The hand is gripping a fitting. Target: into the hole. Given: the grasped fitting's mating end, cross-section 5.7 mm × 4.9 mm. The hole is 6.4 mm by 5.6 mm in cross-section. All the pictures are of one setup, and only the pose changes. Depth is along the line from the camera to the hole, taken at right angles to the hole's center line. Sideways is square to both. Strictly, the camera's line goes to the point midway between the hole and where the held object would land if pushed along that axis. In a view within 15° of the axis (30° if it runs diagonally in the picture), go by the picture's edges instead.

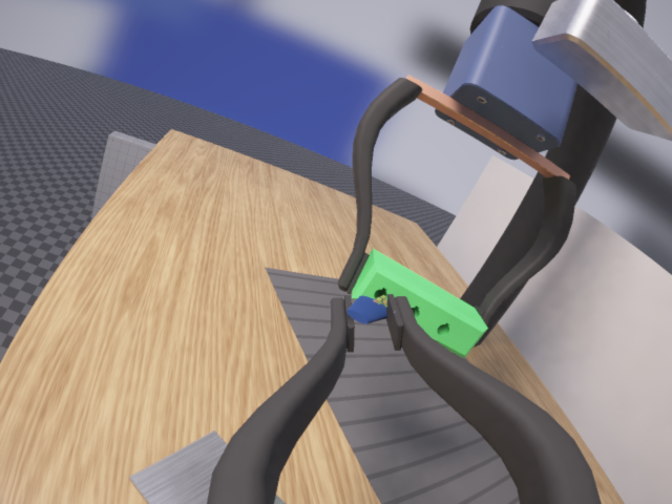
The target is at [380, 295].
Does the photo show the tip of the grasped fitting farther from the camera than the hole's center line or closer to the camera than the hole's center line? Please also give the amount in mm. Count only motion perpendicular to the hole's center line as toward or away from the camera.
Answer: 0 mm
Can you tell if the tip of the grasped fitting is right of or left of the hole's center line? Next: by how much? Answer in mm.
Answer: 0 mm
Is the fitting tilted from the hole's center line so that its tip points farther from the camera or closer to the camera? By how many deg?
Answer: Farther, 19 degrees
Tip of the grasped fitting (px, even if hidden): [381, 302]
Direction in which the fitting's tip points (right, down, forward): [0.31, 0.02, 0.95]

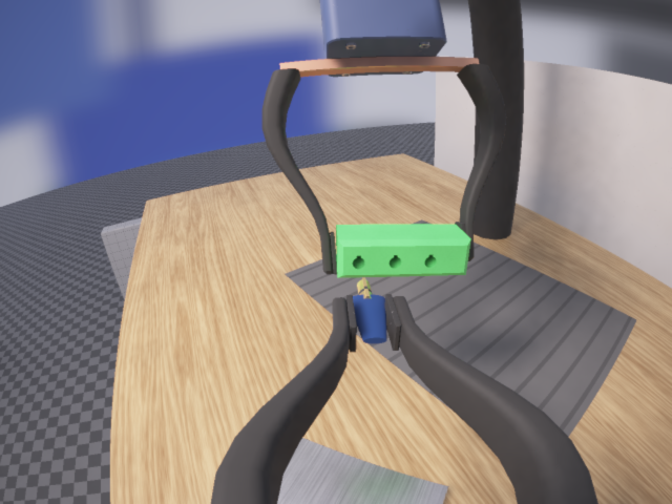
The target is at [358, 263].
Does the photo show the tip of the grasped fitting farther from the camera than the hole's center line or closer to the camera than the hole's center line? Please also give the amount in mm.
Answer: 0 mm
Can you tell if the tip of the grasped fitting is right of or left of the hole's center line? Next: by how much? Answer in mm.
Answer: 0 mm
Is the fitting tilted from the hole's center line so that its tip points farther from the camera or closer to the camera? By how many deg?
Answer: 0 degrees
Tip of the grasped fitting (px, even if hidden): [363, 284]
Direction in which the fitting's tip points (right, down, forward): [-0.03, -0.37, 0.93]

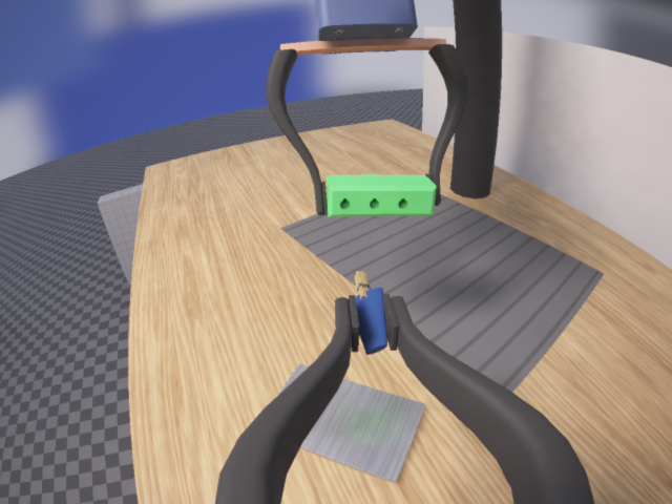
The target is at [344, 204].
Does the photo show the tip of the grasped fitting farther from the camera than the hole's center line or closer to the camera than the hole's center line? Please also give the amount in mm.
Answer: Farther, 4 mm
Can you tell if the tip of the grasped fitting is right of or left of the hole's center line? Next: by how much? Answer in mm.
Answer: 0 mm
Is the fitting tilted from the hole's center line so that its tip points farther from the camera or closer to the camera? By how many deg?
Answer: Closer, 7 degrees
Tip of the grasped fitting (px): [360, 275]
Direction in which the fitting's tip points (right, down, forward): [-0.08, -0.55, 0.83]

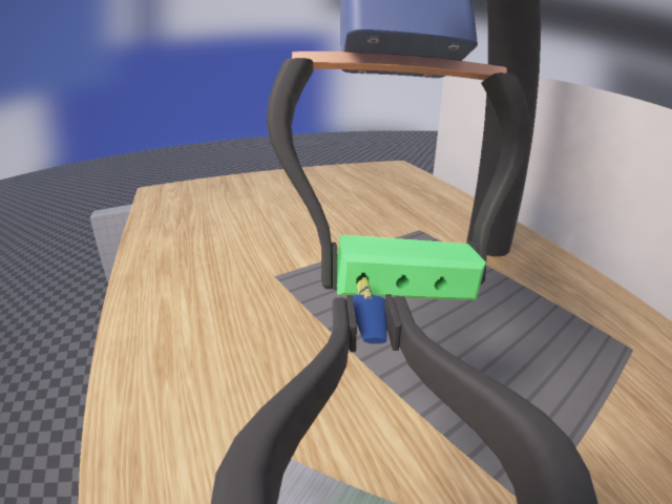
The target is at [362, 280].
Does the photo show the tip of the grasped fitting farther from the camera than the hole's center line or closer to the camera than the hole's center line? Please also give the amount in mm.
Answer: 0 mm
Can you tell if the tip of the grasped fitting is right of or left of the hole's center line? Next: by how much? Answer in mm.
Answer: 0 mm
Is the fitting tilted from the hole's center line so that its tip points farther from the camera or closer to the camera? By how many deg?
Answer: 0 degrees
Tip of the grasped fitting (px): [363, 284]
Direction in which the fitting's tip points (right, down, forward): [-0.03, -0.37, 0.93]

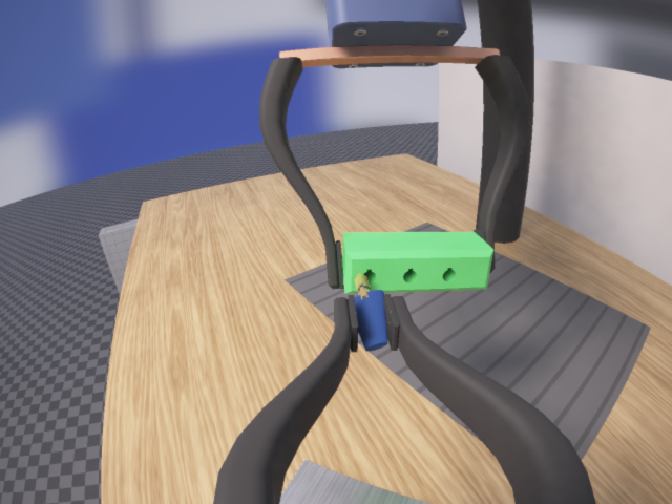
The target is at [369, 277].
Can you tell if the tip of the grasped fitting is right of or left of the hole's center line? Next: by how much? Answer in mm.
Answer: Left, 3 mm
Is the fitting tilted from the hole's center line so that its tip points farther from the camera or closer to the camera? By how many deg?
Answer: Closer, 8 degrees
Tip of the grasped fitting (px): [361, 278]
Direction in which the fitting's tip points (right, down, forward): [-0.07, -0.49, 0.87]

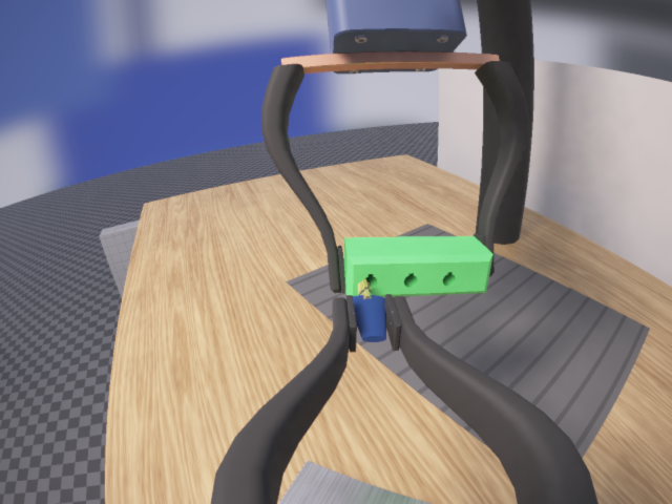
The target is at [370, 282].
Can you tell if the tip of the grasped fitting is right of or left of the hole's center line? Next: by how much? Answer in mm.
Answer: Left, 3 mm
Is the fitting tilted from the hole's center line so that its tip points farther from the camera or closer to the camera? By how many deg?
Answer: Farther, 2 degrees
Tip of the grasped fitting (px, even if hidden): [363, 285]
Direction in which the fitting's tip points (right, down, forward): [-0.02, -0.34, 0.94]

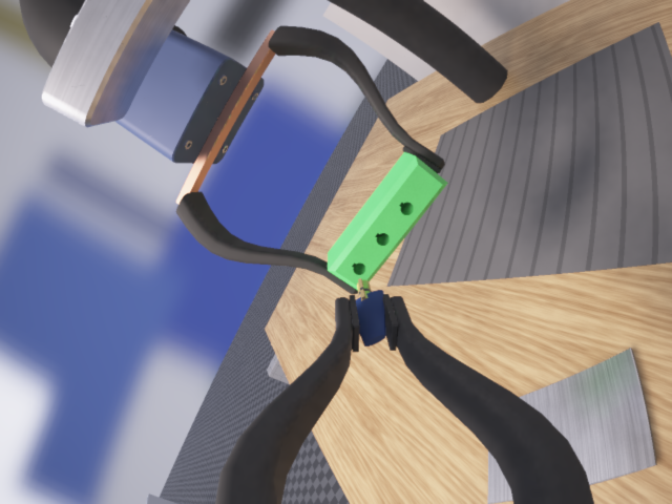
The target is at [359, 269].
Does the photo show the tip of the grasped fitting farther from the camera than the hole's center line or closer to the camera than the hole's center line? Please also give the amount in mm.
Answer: 0 mm
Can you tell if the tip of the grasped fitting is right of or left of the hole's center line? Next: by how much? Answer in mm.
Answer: 0 mm
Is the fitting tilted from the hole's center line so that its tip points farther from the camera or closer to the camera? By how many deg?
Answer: Closer, 2 degrees
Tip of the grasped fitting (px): [363, 284]
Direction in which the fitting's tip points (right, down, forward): [-0.03, -0.37, 0.93]

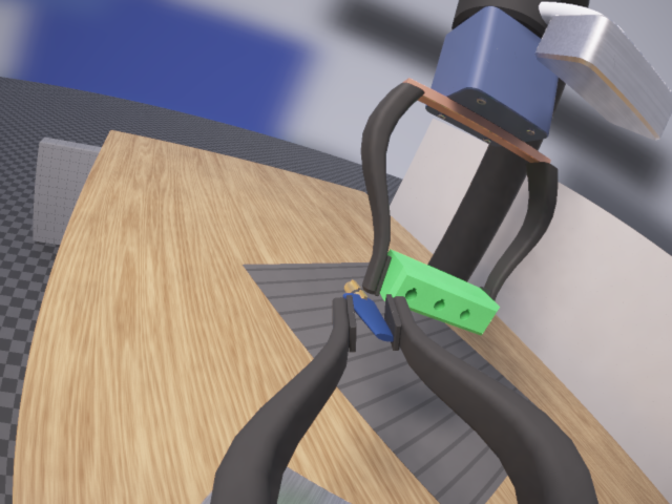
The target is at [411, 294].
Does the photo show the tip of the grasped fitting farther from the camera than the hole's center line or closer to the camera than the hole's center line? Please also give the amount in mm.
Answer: Closer, 25 mm
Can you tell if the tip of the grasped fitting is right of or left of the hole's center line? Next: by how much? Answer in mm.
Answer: Left, 21 mm
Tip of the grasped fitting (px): [349, 286]
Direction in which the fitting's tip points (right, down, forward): [-0.26, -0.33, 0.91]
